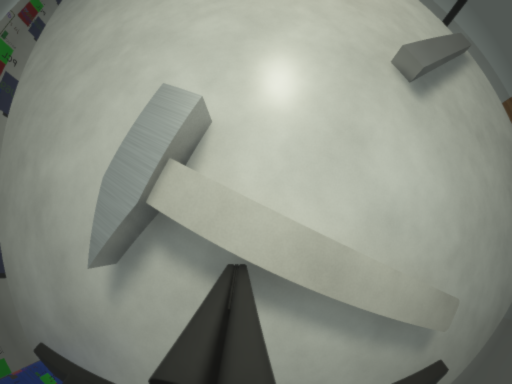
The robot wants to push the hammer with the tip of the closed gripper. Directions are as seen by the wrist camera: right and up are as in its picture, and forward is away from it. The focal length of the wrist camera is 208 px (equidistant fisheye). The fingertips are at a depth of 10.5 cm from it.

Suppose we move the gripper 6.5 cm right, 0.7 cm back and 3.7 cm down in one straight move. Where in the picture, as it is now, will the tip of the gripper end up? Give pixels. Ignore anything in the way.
(347, 328)

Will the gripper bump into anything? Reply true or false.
false

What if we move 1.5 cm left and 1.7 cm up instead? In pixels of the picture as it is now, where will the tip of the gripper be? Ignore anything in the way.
(208, 245)

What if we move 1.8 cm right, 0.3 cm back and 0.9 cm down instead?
(271, 293)

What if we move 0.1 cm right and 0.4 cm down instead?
(239, 283)
